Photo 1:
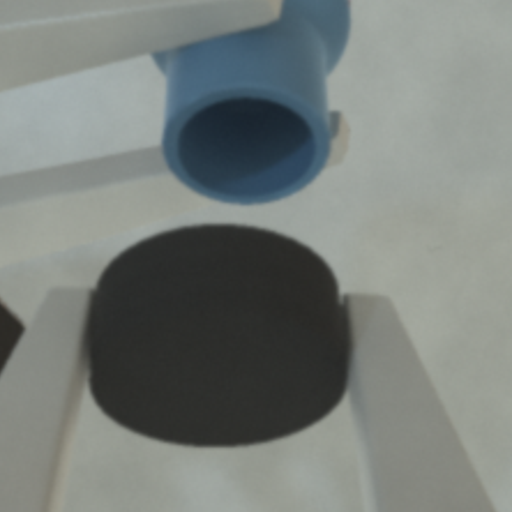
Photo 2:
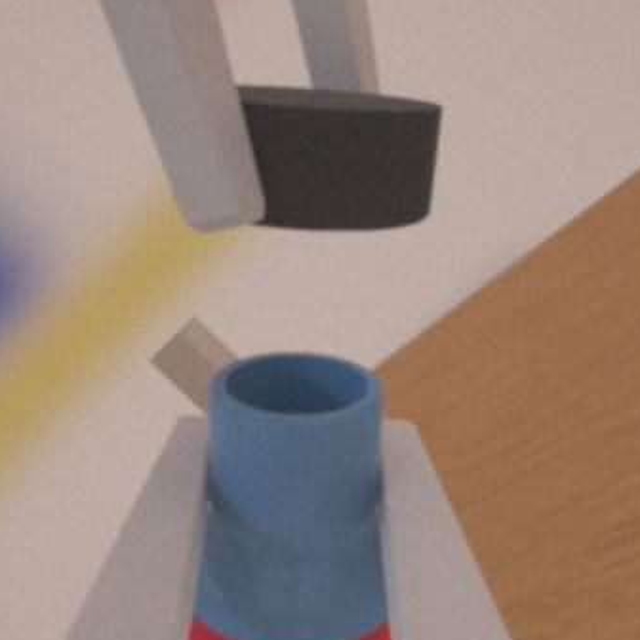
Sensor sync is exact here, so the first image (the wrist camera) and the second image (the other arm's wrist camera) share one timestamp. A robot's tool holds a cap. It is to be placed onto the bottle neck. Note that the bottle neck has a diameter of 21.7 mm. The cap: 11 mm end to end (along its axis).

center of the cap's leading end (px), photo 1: (216, 300)
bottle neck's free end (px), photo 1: (246, 149)
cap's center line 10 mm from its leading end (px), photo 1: (218, 375)
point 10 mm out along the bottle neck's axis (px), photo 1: (246, 207)
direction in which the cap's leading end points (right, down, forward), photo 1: [-0.01, -0.77, 0.64]
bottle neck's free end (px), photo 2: (296, 383)
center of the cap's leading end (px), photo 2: (301, 203)
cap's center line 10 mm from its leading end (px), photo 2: (307, 109)
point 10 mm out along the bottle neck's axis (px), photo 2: (298, 305)
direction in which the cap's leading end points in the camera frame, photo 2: [-0.06, 0.94, 0.34]
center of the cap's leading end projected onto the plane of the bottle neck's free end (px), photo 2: (296, 395)
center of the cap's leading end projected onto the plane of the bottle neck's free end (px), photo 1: (220, 158)
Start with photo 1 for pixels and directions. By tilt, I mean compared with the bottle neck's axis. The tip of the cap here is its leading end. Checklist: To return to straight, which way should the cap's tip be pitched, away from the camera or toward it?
The tip should be pitched 2° away from the camera.
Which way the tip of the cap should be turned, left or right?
It should be turned to the right.
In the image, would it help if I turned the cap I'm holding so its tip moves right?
Yes
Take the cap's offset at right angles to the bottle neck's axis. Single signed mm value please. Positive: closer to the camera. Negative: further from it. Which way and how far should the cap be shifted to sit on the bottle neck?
2
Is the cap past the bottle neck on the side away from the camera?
Yes
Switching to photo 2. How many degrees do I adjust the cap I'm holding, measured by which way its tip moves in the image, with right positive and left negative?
2°
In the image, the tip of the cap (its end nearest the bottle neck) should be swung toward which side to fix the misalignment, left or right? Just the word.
right
